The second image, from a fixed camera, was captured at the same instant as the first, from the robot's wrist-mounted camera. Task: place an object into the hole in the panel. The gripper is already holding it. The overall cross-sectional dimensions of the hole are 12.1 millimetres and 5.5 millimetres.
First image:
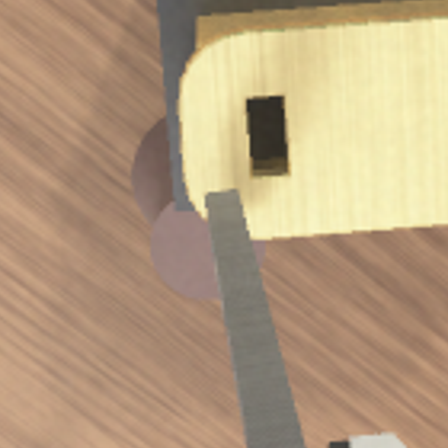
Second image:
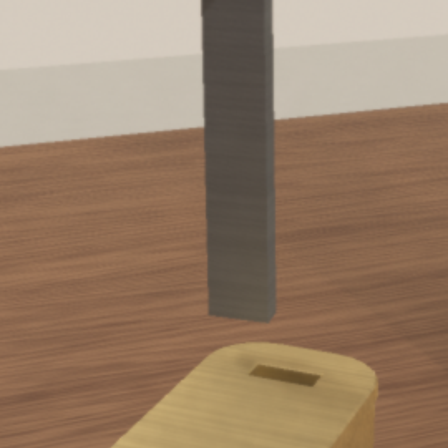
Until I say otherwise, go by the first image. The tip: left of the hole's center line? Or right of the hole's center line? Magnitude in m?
0.0074 m left
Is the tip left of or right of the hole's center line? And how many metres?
0.0074 m left
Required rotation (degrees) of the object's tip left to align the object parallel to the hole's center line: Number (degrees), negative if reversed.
-3
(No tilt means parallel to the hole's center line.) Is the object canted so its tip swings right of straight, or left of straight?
Left
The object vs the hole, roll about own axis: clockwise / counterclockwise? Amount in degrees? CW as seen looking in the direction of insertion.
3° counterclockwise
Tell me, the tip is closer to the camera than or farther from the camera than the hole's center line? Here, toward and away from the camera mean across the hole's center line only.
Farther
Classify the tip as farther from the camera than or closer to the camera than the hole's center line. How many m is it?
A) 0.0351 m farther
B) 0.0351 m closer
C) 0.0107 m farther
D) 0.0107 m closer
C
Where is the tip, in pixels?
(226, 228)
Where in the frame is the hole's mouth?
(268, 137)
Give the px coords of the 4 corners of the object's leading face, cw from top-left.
(203, 193), (237, 188), (248, 263), (214, 268)
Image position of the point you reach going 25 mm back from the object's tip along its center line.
(241, 299)
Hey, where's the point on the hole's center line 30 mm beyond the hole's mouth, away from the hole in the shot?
(279, 206)
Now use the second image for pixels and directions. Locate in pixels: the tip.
(242, 313)
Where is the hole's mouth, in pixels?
(284, 374)
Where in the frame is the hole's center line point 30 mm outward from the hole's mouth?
(287, 213)
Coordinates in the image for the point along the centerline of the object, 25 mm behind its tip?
(240, 185)
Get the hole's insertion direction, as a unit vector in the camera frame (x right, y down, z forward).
[0.00, 0.98, 0.22]
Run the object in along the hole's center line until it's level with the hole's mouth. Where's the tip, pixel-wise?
(242, 349)
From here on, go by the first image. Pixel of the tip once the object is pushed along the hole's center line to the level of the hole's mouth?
(225, 211)
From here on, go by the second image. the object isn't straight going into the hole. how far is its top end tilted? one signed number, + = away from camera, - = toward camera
-3°
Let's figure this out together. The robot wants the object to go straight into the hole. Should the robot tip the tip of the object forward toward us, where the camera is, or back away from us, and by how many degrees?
Forward toward us, 3 degrees.
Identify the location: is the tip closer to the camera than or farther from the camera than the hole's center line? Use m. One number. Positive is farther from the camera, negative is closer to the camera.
+0.0105
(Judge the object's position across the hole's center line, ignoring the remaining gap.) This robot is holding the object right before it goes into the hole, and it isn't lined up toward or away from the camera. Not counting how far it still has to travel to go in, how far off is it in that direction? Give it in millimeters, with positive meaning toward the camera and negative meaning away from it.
-10.5 mm
